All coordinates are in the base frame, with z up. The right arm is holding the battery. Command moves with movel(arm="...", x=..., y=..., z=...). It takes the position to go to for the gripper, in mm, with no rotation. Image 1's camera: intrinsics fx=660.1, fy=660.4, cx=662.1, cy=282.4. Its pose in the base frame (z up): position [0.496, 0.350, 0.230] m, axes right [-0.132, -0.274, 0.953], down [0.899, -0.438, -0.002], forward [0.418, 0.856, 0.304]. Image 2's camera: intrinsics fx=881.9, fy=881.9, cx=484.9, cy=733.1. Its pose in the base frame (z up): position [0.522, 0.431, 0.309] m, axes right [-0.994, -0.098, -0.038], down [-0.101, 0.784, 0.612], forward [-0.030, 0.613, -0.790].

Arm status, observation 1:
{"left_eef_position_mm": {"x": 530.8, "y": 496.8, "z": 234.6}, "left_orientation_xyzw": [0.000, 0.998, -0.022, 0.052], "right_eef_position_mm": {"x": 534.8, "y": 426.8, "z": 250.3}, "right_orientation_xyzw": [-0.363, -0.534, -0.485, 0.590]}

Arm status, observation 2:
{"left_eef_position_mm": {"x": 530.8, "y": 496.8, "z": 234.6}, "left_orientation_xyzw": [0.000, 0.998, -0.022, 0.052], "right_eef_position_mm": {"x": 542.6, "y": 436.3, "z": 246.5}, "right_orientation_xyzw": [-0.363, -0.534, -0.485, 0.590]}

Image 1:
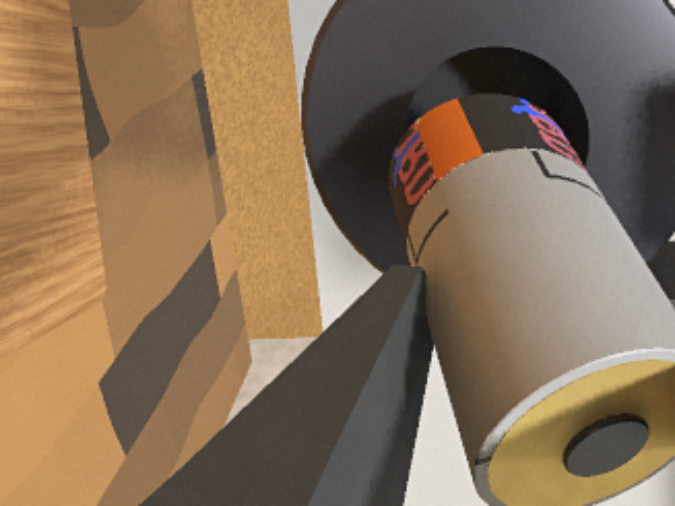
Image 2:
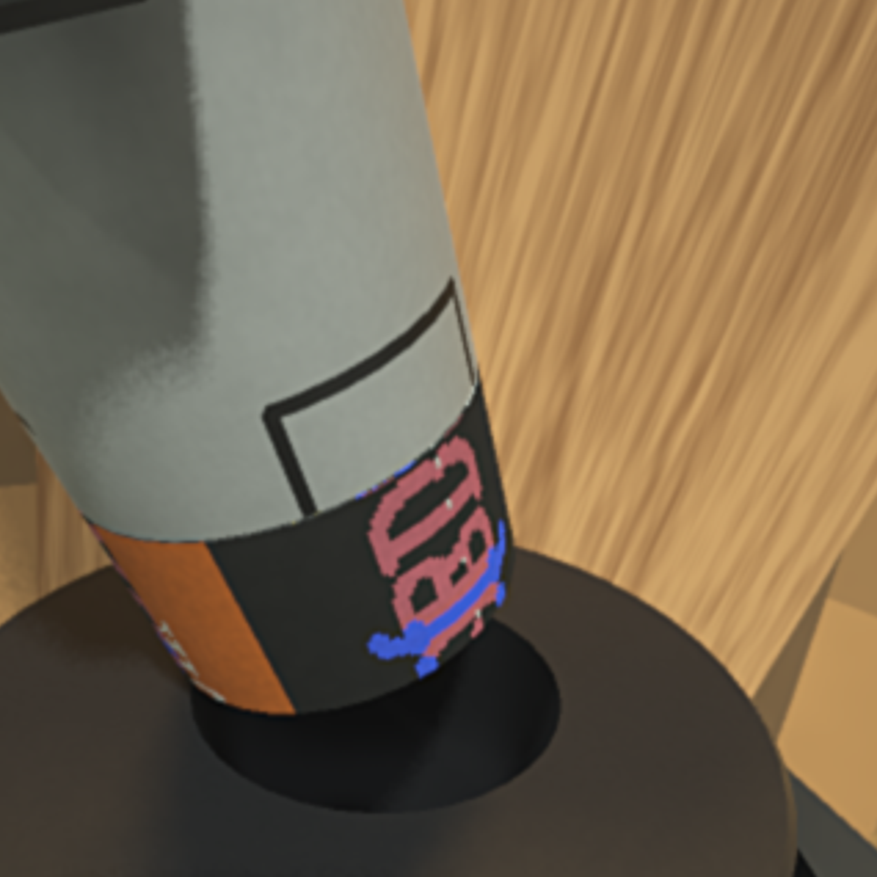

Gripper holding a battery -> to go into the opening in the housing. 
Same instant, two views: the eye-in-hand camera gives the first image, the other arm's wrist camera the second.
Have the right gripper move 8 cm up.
movel(arm="right", x=542.6, y=436.3, z=326.5)

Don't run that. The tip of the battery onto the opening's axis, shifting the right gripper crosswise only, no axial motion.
movel(arm="right", x=538.3, y=436.4, z=250.3)
